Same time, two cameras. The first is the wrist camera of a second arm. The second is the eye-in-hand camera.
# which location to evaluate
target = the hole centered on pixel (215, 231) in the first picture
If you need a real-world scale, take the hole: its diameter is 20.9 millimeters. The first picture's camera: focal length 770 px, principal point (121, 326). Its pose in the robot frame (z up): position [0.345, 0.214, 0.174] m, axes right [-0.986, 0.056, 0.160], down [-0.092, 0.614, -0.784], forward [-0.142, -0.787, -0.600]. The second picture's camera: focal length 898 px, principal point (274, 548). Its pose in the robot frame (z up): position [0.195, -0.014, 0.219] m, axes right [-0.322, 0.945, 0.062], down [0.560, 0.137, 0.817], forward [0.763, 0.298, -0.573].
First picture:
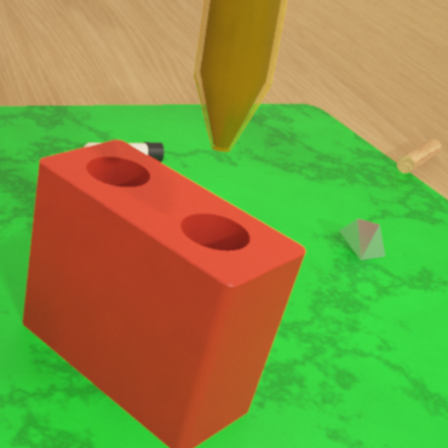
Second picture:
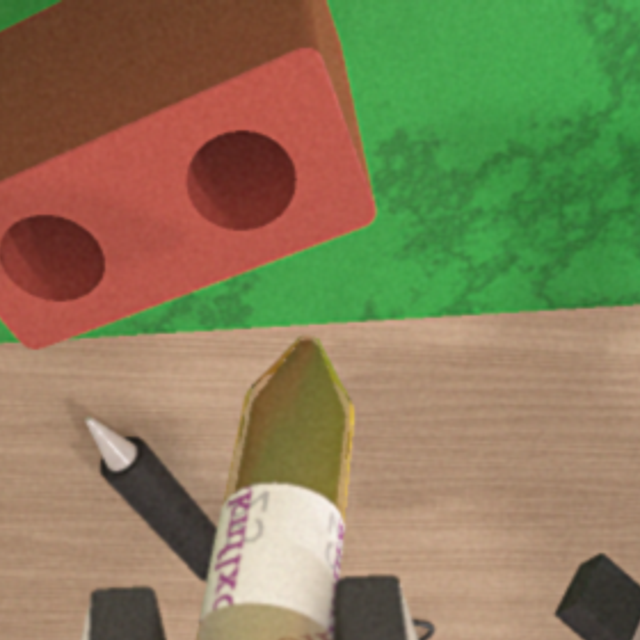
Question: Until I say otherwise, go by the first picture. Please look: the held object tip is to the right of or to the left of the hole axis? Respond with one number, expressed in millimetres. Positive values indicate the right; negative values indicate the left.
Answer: -4.2
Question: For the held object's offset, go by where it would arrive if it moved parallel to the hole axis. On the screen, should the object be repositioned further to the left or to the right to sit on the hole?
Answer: It should be repositioned further to the right.
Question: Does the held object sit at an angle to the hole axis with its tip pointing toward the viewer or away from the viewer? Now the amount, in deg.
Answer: Toward, 9°
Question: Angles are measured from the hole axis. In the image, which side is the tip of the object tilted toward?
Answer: Right
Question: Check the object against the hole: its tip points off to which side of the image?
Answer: Right
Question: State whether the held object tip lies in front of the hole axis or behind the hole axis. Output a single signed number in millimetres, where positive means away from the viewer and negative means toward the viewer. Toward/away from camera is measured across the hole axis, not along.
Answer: -15.5
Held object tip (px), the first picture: (221, 149)
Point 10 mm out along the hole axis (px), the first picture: (223, 201)
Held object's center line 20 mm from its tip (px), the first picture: (234, 66)
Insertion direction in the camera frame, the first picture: [-0.16, 0.78, 0.60]
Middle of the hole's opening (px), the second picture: (241, 183)
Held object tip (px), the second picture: (308, 345)
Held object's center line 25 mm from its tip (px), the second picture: (293, 447)
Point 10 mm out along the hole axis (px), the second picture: (243, 215)
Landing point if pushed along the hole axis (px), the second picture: (295, 236)
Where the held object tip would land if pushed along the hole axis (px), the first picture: (194, 253)
